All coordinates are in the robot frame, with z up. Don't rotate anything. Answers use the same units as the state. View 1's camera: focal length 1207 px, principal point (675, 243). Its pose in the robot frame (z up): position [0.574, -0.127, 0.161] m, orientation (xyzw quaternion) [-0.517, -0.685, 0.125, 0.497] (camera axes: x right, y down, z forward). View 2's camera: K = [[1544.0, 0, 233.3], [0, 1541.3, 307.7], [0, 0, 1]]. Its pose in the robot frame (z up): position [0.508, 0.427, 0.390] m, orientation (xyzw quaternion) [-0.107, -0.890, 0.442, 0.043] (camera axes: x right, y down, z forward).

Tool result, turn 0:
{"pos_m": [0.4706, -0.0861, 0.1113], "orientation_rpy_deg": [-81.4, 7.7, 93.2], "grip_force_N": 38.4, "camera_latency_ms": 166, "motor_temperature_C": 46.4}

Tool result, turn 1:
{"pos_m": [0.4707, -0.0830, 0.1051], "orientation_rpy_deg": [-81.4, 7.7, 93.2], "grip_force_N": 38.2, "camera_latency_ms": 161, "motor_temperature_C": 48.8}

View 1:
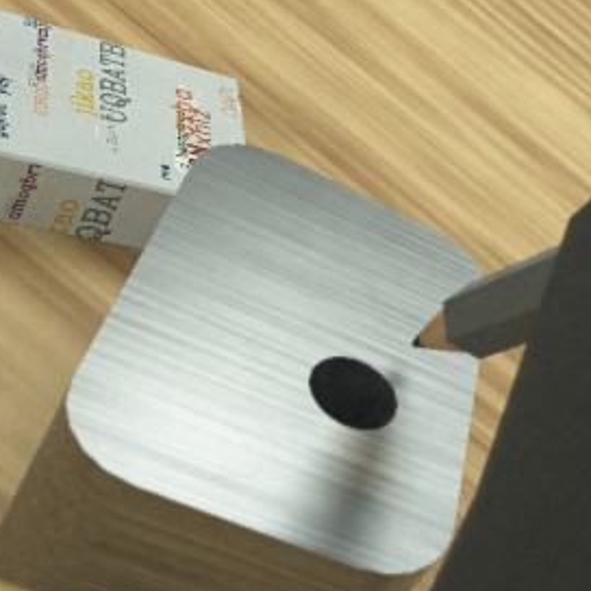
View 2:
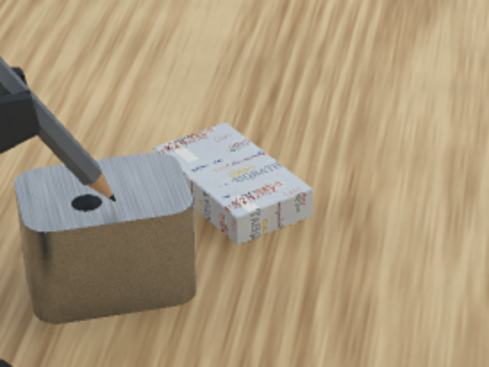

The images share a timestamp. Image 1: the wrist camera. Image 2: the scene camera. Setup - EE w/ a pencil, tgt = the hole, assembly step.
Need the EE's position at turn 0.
[0.4706, -0.0861, 0.1113]
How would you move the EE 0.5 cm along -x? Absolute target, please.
[0.4657, -0.0830, 0.1051]
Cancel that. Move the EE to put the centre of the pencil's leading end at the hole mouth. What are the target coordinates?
[0.4816, -0.0889, 0.1022]
